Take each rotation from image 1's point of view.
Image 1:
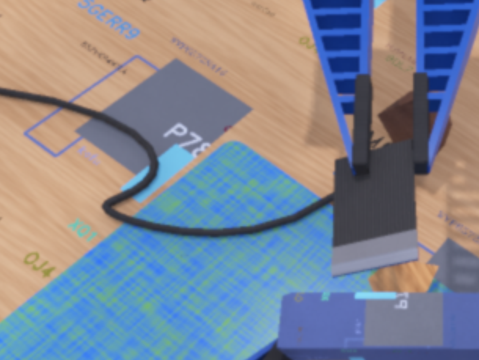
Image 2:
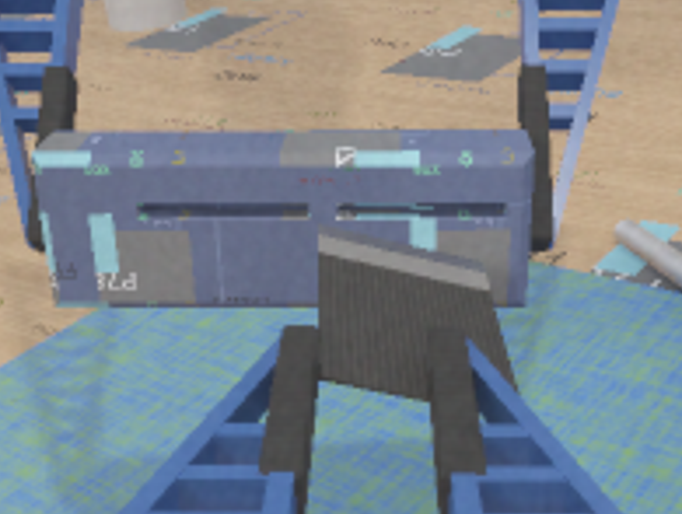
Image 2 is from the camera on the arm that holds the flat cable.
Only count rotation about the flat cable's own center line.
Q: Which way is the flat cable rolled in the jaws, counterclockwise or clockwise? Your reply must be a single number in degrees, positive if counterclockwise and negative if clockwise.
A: +15
